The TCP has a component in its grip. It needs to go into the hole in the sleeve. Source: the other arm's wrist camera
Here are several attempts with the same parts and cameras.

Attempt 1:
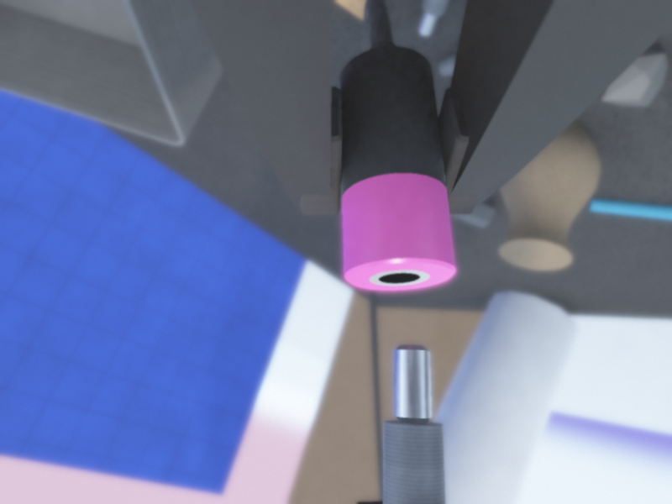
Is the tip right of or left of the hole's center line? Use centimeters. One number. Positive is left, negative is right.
-0.11

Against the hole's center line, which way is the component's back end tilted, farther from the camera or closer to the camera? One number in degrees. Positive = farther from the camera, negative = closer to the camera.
1.9

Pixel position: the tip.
(411, 345)

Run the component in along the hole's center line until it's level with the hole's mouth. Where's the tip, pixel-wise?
(407, 294)

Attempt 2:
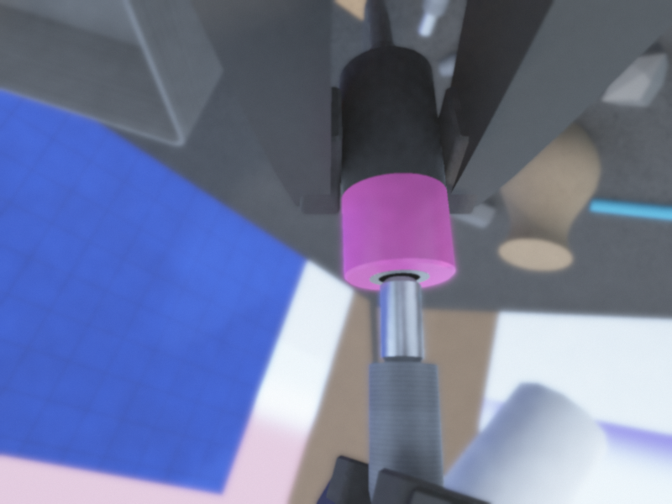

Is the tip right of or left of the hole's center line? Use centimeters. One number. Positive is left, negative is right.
-0.01

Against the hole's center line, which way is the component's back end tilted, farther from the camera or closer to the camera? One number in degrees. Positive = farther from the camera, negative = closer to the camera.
-1.2

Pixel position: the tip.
(400, 280)

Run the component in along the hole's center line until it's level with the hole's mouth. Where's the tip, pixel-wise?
(399, 275)

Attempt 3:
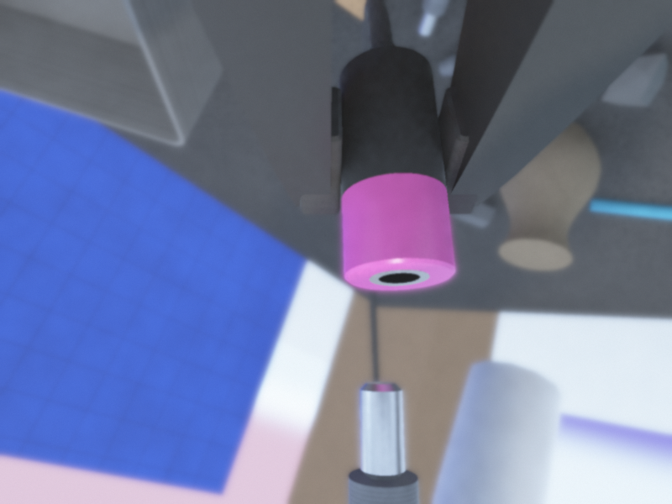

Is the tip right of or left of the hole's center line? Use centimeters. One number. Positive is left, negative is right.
0.33

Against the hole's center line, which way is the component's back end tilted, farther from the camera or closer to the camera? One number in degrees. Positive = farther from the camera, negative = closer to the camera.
7.7

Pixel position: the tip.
(380, 382)

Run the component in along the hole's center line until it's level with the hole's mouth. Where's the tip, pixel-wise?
(375, 279)

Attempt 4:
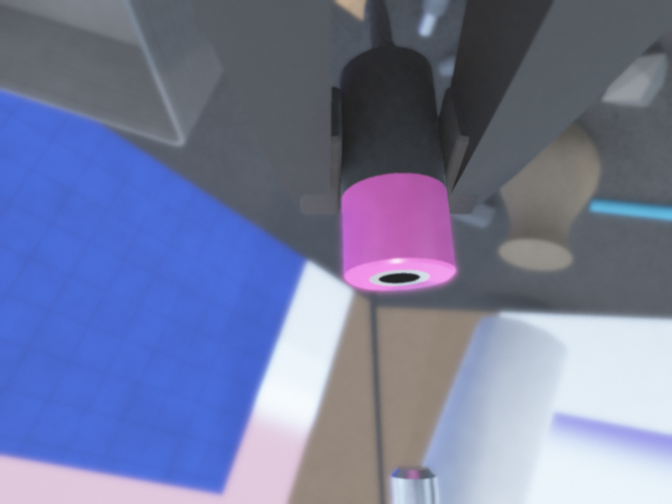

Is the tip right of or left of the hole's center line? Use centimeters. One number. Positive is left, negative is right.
0.00

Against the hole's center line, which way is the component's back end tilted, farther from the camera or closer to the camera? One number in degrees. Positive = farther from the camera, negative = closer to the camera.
0.0

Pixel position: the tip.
(412, 467)

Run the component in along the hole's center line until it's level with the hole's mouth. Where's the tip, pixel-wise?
(399, 278)
